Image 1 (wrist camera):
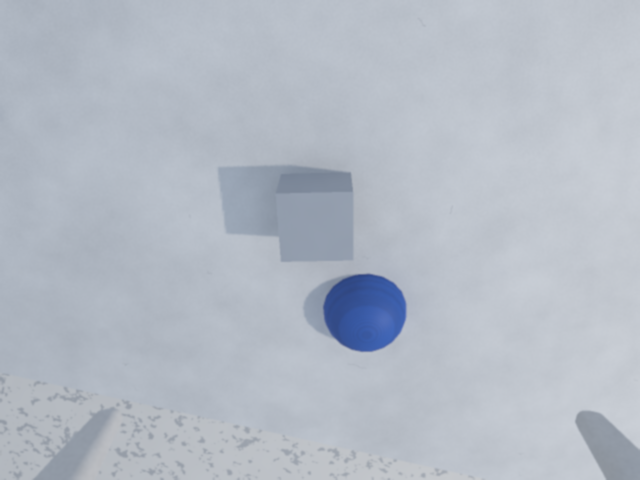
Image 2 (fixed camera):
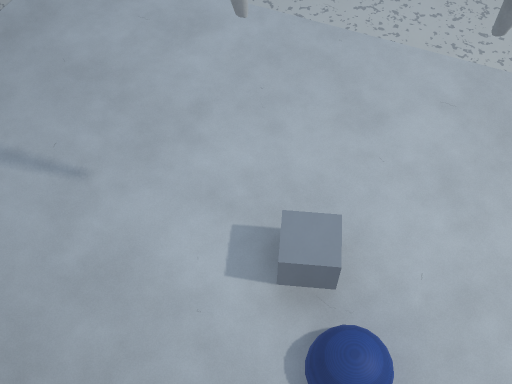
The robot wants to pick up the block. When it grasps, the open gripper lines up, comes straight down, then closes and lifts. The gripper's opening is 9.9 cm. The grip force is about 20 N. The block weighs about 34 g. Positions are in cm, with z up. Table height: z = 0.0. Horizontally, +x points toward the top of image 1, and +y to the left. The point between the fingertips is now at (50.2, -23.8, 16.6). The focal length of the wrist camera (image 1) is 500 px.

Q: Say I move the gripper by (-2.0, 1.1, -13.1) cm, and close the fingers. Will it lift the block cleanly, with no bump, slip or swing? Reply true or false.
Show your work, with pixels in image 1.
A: Open fingertips: (209, 236) and (419, 235)
Their height above the table: 3.5 cm
Way in: clear.
Between the pads: nothing. They close 0.7 cm short of it.
Answer: false

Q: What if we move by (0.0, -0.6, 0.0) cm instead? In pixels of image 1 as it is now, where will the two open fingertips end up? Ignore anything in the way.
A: (147, 416) and (602, 418)

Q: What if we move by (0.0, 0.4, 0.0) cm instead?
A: (103, 415) and (556, 417)

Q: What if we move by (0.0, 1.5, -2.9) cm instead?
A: (106, 333) and (470, 334)

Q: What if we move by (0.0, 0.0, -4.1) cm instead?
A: (173, 309) and (513, 310)

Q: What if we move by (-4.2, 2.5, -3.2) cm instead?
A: (104, 434) and (419, 436)
